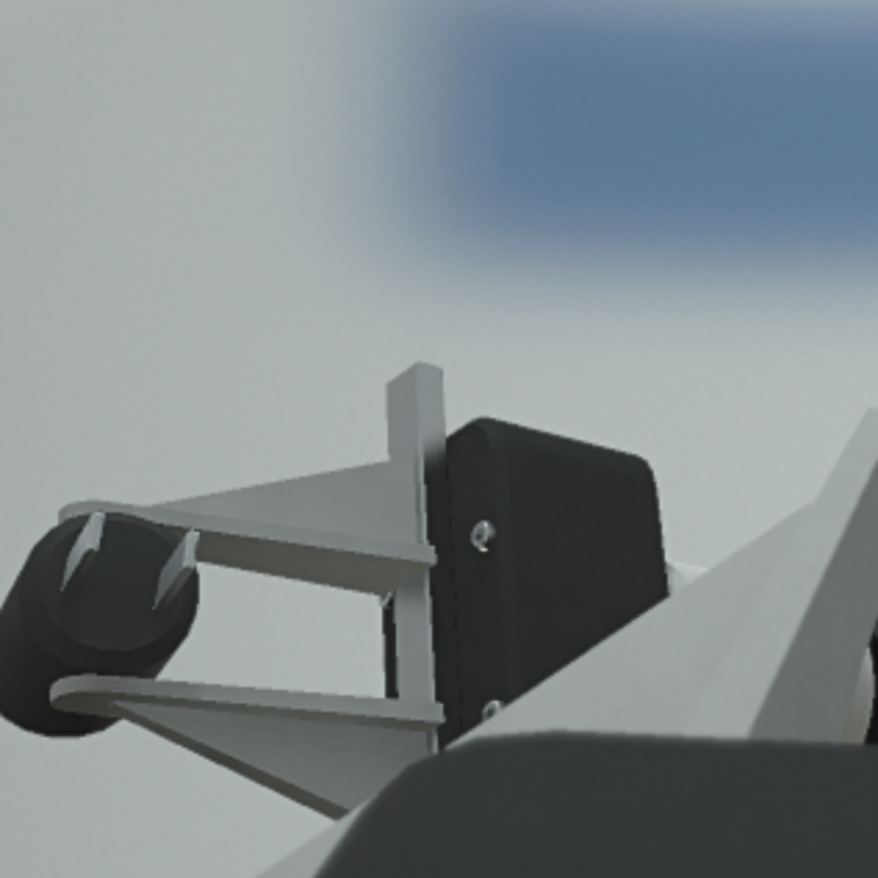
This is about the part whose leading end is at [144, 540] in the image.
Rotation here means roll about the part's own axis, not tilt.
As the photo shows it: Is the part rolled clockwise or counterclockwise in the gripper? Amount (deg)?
Clockwise, 8.3°
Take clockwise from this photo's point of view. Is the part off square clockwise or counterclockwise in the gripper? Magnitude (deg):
Clockwise, 8.3°
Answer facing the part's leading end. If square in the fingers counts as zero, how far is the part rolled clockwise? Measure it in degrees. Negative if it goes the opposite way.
+8.3
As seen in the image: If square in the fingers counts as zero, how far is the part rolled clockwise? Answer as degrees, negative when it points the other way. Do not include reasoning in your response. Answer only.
+8.3
